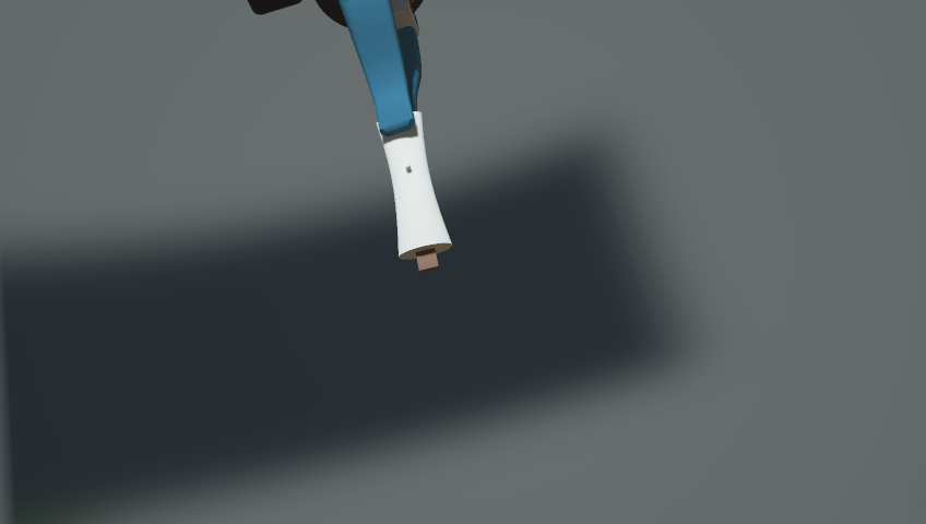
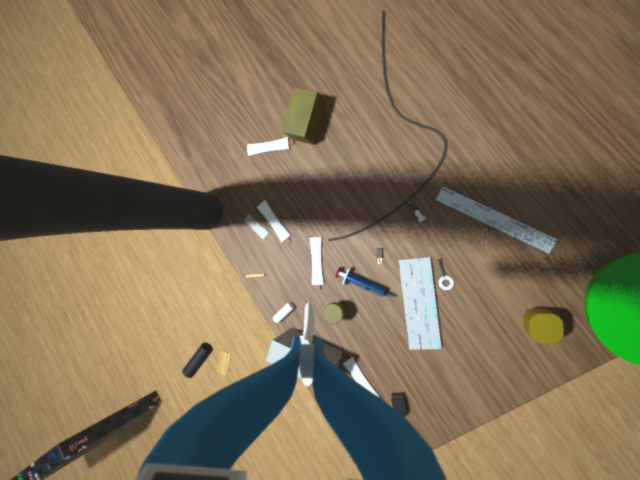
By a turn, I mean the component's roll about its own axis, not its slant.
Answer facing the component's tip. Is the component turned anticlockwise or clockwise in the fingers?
Clockwise
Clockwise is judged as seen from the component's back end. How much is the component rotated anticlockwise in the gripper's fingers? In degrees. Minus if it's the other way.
8
